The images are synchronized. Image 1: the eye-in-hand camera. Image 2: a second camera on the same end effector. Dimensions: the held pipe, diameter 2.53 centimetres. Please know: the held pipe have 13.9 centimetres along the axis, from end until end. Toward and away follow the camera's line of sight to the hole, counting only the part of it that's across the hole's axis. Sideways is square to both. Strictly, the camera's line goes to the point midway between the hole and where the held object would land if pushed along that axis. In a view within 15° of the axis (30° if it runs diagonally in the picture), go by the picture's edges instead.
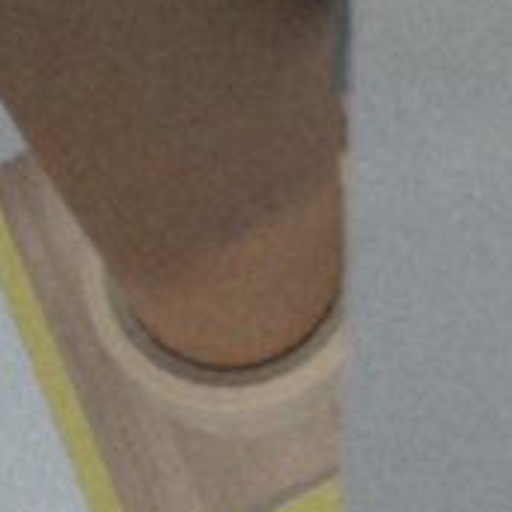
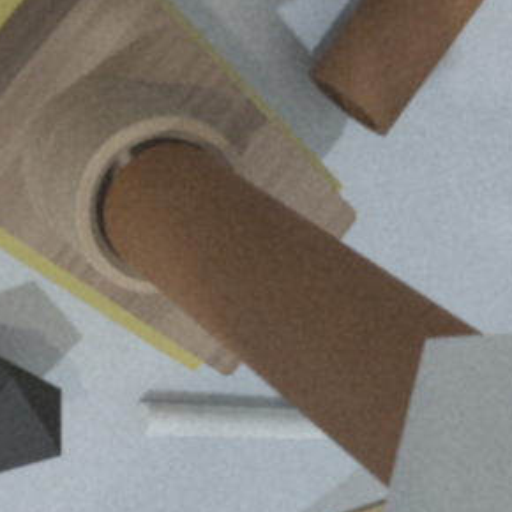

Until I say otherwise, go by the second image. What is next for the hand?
It's lined up and straight, so slide it straight in.
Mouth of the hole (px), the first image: (232, 250)
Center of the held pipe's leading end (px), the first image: (231, 248)
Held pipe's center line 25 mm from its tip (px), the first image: (214, 193)
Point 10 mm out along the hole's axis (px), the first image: (225, 230)
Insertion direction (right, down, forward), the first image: [0.01, 0.45, 0.89]
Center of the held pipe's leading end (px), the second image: (170, 211)
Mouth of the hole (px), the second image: (168, 209)
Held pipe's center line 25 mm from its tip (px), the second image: (238, 262)
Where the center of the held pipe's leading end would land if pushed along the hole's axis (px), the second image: (168, 209)
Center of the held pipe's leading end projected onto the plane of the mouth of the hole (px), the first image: (232, 250)
